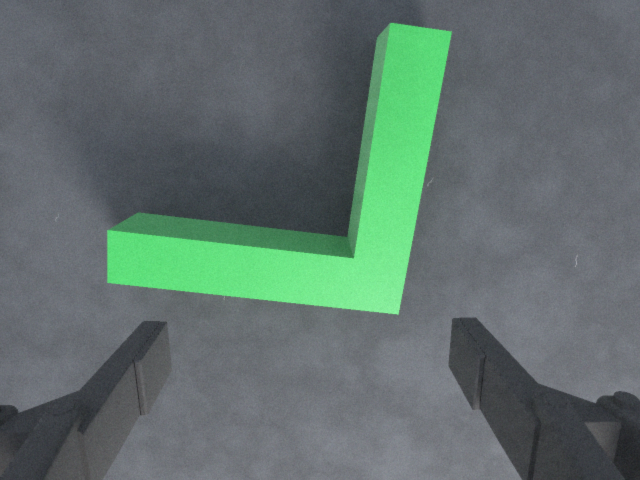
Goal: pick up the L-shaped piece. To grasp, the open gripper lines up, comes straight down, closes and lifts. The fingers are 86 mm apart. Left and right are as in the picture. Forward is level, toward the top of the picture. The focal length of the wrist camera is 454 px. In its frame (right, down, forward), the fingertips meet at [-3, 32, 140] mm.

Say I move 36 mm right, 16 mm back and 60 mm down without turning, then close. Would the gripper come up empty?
Yes

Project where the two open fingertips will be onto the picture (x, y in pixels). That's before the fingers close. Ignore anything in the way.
[293, 310] and [486, 307]

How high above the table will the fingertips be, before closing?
19 mm

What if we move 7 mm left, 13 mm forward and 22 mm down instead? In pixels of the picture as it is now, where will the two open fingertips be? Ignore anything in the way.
[165, 279] and [415, 277]

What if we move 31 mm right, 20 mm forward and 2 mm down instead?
[271, 280] and [556, 277]

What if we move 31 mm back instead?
[178, 430] and [442, 426]
